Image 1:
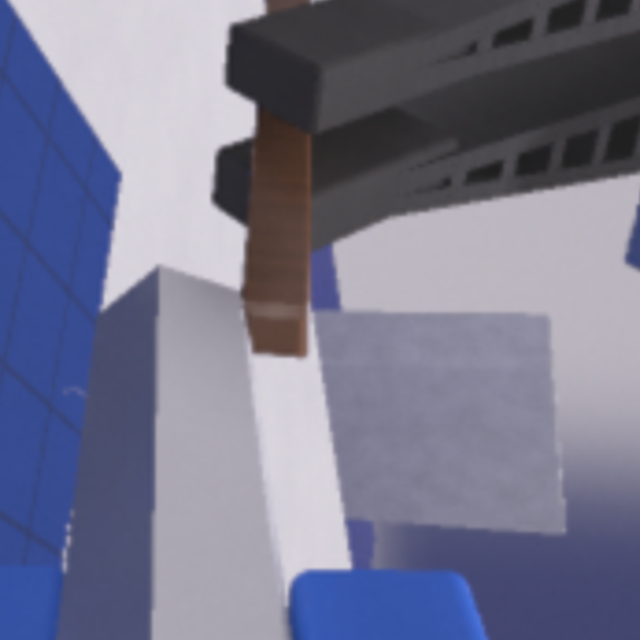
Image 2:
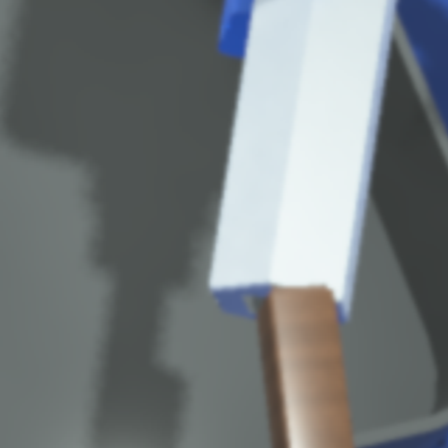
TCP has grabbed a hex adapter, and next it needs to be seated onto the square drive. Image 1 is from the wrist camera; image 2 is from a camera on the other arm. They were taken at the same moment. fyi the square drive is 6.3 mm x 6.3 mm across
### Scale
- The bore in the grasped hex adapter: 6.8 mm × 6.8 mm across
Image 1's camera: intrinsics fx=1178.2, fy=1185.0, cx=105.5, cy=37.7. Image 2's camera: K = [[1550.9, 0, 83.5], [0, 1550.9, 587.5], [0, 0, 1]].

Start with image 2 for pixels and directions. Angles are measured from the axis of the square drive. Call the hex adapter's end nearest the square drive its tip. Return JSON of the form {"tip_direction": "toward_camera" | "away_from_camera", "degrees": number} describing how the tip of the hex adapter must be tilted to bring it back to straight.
{"tip_direction": "toward_camera", "degrees": 3}
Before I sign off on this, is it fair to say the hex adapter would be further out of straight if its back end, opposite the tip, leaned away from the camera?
No
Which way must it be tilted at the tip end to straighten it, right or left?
right
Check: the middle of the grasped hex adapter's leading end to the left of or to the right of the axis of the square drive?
Left
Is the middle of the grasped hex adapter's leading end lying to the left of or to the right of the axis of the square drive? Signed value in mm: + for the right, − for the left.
-1.5
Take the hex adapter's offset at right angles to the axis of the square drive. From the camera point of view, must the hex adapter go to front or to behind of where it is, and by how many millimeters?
To front, 8.7 mm
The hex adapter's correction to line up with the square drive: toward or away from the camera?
Toward
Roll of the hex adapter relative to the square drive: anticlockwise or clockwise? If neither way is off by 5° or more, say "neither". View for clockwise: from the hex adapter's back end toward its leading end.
Clockwise
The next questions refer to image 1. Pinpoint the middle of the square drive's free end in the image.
(273, 336)
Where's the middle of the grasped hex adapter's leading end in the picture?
(175, 338)
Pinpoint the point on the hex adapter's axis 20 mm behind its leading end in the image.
(177, 470)
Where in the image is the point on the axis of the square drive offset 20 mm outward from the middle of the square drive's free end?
(266, 517)
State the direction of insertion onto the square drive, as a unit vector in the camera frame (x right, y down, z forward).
[0.15, -0.47, 0.87]
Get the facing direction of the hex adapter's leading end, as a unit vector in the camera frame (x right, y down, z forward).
[0.05, -0.25, 0.97]
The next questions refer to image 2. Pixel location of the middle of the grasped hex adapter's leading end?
(278, 307)
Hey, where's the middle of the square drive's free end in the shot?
(293, 294)
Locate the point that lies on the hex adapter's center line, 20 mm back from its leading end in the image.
(308, 116)
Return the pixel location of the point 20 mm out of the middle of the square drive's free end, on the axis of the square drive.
(269, 98)
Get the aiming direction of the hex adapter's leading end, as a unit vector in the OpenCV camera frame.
[-0.16, 0.98, -0.08]
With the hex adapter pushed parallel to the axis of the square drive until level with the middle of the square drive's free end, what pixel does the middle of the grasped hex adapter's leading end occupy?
(281, 325)
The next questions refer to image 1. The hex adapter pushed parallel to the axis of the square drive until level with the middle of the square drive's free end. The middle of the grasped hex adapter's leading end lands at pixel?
(177, 324)
